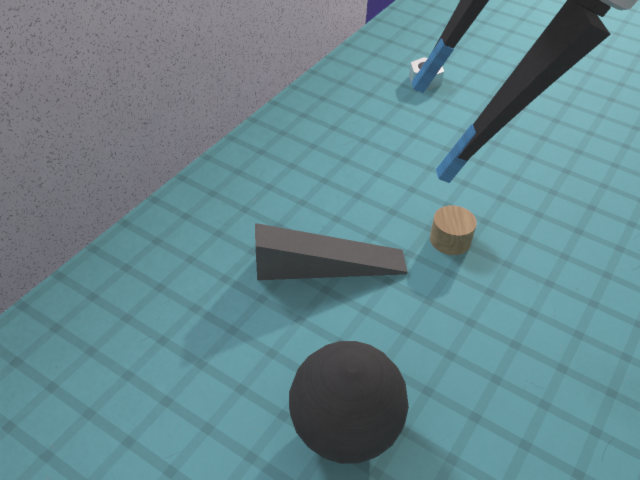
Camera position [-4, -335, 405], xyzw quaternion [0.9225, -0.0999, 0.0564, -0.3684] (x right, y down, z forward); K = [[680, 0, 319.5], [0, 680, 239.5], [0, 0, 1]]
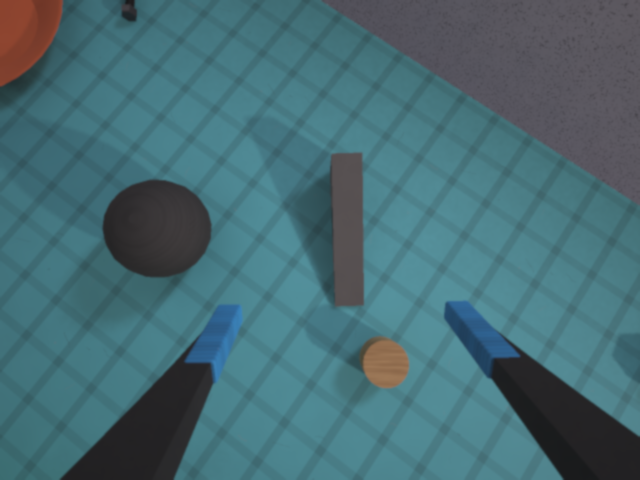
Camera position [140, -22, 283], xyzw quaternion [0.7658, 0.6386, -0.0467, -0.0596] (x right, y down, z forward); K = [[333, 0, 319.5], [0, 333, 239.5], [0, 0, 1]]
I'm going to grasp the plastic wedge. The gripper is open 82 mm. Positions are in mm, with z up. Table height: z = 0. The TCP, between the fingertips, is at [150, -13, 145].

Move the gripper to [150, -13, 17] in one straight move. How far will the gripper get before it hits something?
All the way

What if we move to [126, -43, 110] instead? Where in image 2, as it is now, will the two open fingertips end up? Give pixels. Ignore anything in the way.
[192, 273] and [351, 271]

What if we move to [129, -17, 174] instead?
[202, 257] and [450, 253]
